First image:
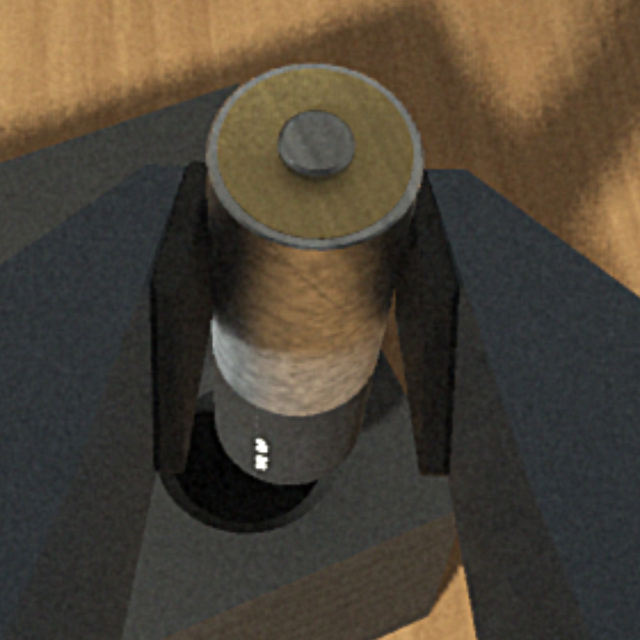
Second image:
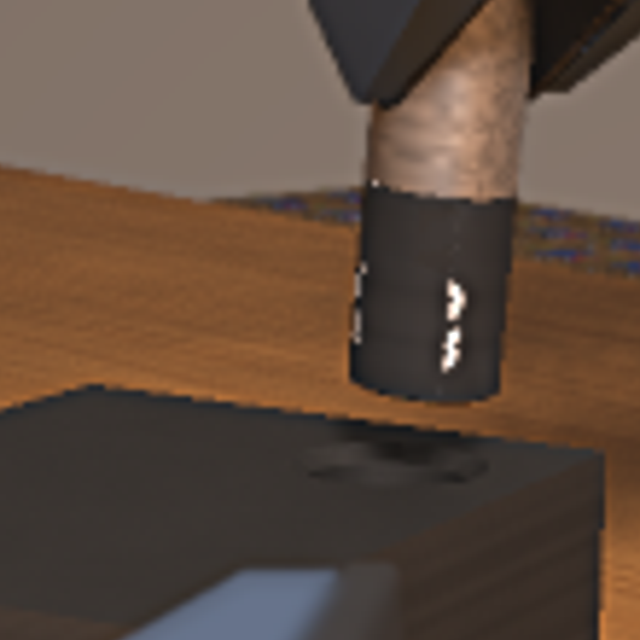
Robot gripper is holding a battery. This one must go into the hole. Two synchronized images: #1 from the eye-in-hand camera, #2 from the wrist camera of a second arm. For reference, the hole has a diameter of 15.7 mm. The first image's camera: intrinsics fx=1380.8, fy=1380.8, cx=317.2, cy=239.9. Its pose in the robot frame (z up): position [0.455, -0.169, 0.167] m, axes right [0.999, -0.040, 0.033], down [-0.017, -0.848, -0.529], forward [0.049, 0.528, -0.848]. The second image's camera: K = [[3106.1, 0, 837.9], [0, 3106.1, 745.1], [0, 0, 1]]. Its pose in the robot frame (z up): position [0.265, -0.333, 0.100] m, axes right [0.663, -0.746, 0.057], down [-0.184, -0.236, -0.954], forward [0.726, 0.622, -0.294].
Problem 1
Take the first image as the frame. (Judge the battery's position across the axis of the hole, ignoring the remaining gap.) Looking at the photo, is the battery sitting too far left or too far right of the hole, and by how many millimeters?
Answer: Too far right, 4.0 mm
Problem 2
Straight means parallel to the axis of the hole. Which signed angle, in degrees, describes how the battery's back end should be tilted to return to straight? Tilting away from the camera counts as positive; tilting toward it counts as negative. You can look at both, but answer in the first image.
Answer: +5°
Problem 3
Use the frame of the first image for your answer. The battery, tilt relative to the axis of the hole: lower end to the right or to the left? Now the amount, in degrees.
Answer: left, 1°
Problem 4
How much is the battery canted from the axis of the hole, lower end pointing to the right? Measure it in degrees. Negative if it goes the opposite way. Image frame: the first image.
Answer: -1
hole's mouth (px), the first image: (247, 443)
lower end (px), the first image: (288, 414)
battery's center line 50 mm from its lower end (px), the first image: (315, 150)
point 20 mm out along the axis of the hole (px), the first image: (245, 353)
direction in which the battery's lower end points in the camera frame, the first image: [-0.05, 0.46, 0.89]
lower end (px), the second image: (423, 386)
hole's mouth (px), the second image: (388, 463)
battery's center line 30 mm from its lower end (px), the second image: (451, 67)
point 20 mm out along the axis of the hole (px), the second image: (391, 252)
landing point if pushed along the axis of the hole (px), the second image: (422, 459)
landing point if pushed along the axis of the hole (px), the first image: (287, 444)
